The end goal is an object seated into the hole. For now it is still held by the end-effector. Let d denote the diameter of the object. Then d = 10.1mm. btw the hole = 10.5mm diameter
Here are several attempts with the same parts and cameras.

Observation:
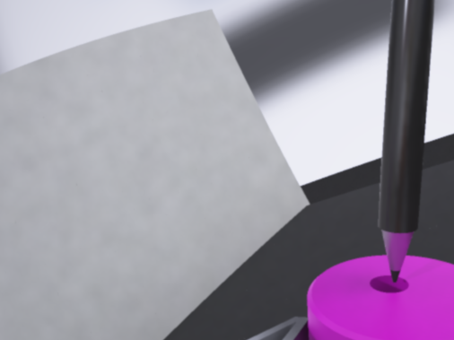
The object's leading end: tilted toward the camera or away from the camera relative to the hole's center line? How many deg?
0°

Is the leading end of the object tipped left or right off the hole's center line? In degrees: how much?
0°

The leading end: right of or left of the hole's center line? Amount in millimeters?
Right, 1.4 mm

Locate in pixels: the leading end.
(394,281)

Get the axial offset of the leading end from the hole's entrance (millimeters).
0.9 mm

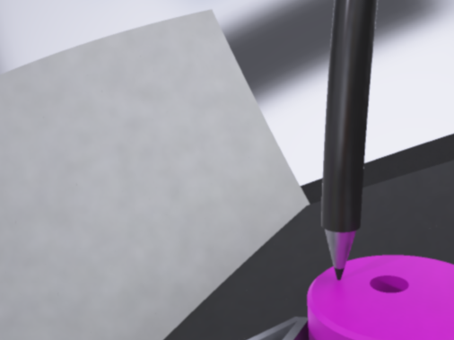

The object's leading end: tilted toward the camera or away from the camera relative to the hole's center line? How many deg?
Away, 2°

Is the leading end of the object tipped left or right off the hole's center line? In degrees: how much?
Left, 1°

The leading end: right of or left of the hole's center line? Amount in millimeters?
Left, 13.5 mm

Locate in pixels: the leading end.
(338,279)

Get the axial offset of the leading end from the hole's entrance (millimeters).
0.2 mm

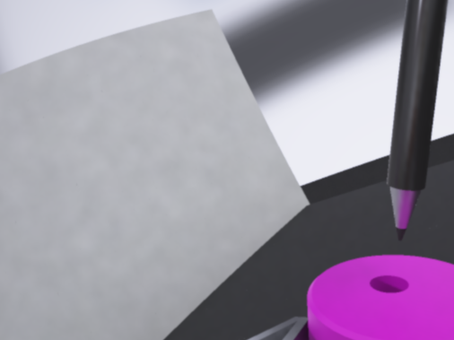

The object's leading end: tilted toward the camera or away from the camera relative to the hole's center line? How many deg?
Away, 2°

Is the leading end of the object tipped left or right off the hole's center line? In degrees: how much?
Left, 2°

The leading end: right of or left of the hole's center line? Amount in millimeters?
Right, 2.2 mm

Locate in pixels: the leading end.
(400,239)

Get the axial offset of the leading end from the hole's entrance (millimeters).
10.3 mm

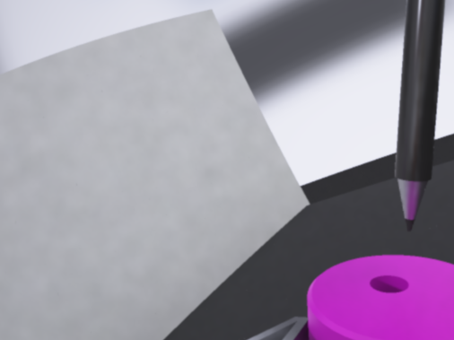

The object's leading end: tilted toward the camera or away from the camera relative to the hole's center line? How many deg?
0°

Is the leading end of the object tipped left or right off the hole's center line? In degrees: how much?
0°

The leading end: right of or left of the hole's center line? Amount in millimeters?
Right, 4.5 mm

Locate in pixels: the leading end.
(409,230)

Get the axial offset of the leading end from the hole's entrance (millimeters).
11.1 mm

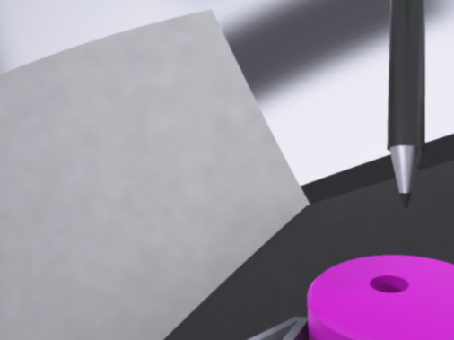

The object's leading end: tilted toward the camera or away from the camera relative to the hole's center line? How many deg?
Toward, 22°

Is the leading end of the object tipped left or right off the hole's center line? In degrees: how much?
Right, 3°

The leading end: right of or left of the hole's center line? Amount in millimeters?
Right, 3.0 mm

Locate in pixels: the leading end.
(405,208)

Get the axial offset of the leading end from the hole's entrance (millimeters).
20.3 mm

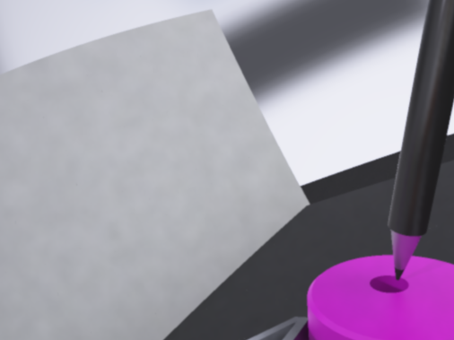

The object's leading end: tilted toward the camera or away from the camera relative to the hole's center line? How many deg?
Away, 6°

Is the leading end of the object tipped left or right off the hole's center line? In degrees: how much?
Left, 6°

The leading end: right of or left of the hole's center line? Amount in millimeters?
Right, 2.1 mm

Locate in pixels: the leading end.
(397,279)

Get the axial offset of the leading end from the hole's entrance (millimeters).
0.9 mm

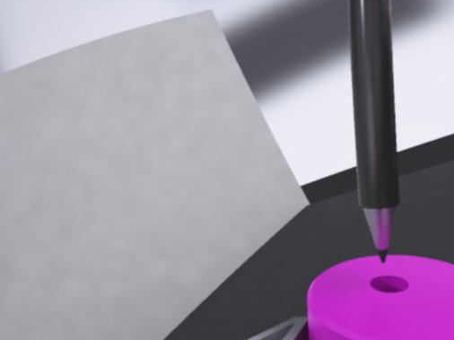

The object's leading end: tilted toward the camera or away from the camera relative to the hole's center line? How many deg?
Toward, 2°

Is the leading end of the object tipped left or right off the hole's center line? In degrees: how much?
Right, 6°

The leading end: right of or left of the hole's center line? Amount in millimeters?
Left, 1.9 mm

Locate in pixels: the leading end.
(383,262)

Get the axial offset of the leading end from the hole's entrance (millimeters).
6.7 mm

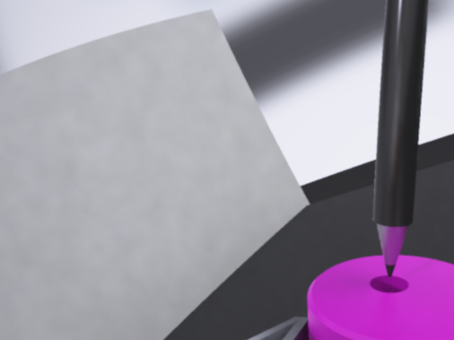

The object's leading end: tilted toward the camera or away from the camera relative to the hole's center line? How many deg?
0°

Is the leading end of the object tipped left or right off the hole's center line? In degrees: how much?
0°

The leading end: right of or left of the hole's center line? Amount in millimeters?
0.0 mm

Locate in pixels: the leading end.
(389,276)

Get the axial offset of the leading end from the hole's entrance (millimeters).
2.3 mm
